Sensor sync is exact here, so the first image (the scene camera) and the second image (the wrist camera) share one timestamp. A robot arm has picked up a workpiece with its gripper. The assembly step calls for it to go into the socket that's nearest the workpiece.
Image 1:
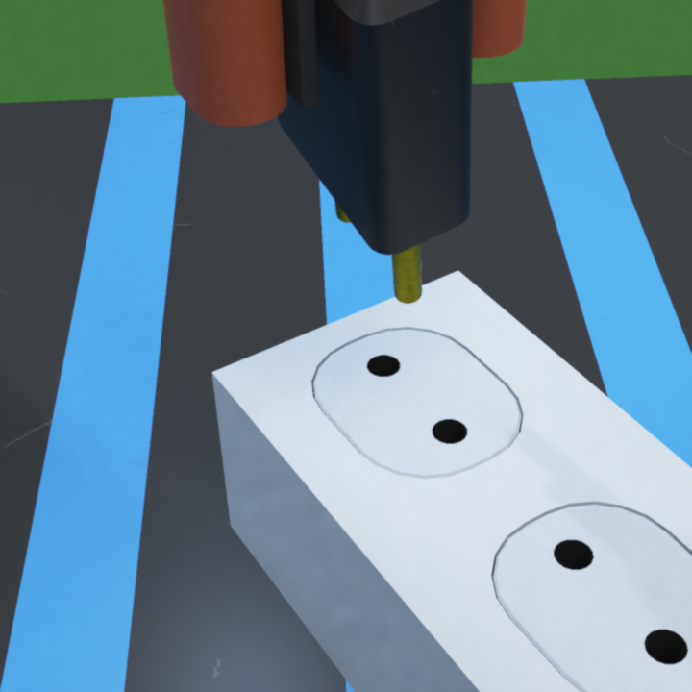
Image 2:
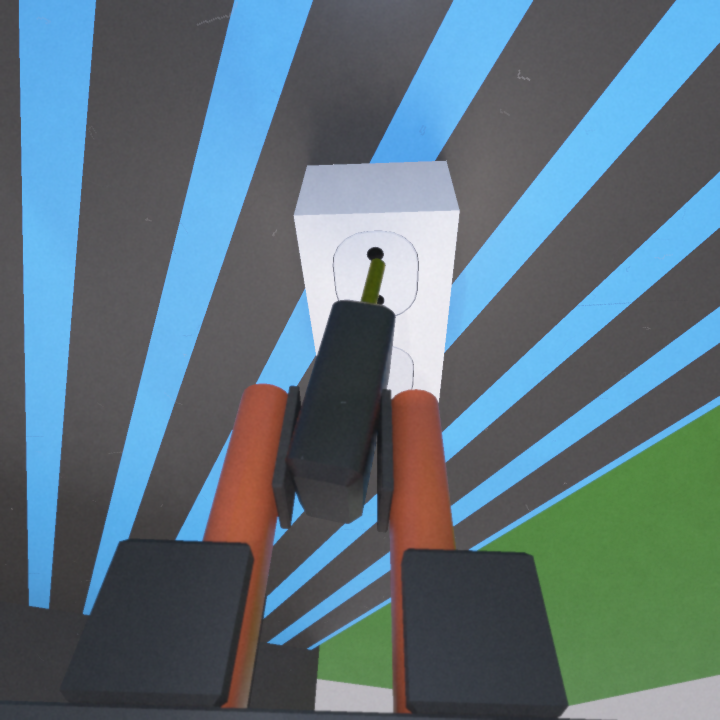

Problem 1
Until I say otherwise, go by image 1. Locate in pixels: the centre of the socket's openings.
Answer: (415, 397)

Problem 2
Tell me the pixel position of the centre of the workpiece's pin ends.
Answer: (378, 253)

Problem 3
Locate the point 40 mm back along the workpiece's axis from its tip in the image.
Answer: (363, 64)

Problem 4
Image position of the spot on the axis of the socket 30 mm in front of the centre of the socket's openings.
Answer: (418, 248)

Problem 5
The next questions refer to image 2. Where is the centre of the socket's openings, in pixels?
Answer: (376, 278)

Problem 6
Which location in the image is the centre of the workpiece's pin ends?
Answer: (377, 286)

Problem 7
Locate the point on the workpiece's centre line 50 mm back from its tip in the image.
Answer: (339, 442)

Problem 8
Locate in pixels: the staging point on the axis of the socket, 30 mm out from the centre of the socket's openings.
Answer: (375, 336)

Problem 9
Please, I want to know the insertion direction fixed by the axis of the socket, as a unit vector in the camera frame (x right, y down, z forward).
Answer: [0.02, -0.70, 0.71]

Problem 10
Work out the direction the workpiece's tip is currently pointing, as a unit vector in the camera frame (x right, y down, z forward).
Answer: [0.19, -0.82, 0.54]

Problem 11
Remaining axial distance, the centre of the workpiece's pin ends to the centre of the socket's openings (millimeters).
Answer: 21.6 mm

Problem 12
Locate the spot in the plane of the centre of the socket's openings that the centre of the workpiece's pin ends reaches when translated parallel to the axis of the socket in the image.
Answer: (377, 247)

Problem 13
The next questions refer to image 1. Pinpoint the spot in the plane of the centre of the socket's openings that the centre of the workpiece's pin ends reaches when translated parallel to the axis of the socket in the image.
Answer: (379, 356)

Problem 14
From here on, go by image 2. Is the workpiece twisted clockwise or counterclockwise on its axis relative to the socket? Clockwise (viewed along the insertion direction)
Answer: Clockwise

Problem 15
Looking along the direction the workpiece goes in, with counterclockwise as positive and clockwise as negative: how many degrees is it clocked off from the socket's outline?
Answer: -4°

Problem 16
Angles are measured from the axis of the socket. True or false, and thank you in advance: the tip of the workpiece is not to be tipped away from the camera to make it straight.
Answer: False

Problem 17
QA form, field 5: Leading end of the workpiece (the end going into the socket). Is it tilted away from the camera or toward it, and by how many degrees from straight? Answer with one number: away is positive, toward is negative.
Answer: -12°

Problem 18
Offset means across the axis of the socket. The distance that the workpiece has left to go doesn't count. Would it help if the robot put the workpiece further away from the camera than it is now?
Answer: Yes

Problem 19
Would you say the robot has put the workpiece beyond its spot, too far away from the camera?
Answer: No

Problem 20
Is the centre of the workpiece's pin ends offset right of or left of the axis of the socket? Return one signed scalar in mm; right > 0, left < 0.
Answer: 0.3

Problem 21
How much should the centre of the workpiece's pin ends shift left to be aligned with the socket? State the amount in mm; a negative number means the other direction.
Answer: 0.3

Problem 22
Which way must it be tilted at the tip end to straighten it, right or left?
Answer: left

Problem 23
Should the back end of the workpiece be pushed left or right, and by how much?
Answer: Right, 10°

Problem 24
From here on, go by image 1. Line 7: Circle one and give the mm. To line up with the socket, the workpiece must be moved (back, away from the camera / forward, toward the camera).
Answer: Forward, toward the camera, 10.3 mm

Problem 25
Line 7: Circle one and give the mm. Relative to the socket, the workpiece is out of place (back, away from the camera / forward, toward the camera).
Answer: Back, away from the camera, 10.3 mm
